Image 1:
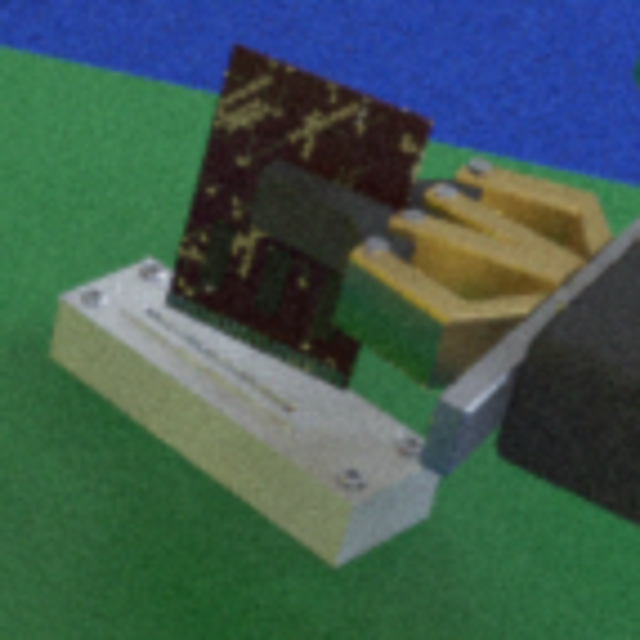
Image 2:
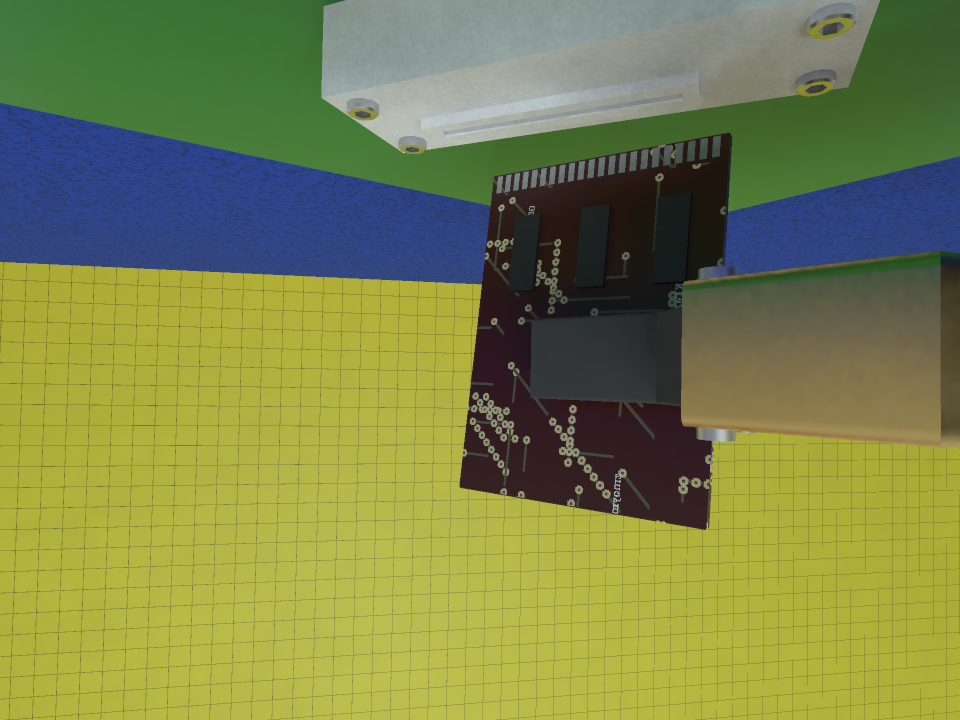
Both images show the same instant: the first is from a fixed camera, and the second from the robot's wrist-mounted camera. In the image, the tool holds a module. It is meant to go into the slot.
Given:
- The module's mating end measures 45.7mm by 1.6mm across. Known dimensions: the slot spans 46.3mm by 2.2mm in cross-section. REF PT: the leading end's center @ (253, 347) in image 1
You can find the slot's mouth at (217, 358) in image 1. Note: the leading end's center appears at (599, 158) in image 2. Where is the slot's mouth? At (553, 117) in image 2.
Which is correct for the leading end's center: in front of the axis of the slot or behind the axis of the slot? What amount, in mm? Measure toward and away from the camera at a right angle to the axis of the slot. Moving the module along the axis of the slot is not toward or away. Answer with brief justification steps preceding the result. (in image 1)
Image 1: leading end at (253, 347), slot at (217, 358)
Image 2: leading end at (599, 158), slot at (553, 117)
Let g be the gap along the axis, d the offset away from image 1's camera, and s the offset to the right in image 1
s ≈ 7.0 mm
In image 1 it looks 4.0 mm out along the axis: 0.82 g + 0.57 d - 0.01 s = 4.0
In image 2 it looks 7.2 mm out along the axis: 0.92 g - 0.24 d - 0.31 s = 7.2
Solving: g = 8.8 mm, d = -5.5 mm
Answer: 5.5 mm in front

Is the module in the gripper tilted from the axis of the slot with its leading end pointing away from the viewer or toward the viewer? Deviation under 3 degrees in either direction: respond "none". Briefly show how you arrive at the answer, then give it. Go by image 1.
If it were straight, the module would be seen about 56° from end-on
It's seen about 63° from end-on
Its rear end leans 63 - 56 = 7° away from the viewer, so its leading end points toward the viewer
Answer: Toward

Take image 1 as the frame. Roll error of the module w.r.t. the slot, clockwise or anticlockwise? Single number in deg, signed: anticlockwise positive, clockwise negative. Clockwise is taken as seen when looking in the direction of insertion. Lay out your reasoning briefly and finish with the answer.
Across its leading end, its midline runs from (166, 305) to (344, 391)
Matched to the slot, that would run from (178, 301) to (332, 396)
So it's rolled about 11° anticlockwise
Answer: +11

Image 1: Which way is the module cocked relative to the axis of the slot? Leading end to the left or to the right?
Left
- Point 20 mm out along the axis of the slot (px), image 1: (234, 284)
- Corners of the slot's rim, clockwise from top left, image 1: (140, 309), (147, 306), (298, 410), (291, 414)
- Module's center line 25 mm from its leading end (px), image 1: (282, 246)
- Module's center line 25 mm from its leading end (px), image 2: (588, 290)
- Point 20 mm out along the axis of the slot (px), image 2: (551, 222)
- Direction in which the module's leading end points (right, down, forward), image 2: [0.11, -0.99, 0.13]
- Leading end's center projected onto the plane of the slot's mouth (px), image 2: (600, 110)
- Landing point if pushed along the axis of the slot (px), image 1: (245, 379)

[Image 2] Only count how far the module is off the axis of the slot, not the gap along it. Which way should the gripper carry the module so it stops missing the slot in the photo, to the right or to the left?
It should carry it to the left.

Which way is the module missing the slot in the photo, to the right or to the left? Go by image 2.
It's missing it to the right.

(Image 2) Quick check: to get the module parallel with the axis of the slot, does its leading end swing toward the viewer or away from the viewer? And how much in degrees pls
7 degrees toward

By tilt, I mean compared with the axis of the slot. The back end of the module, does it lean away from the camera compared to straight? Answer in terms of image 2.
No
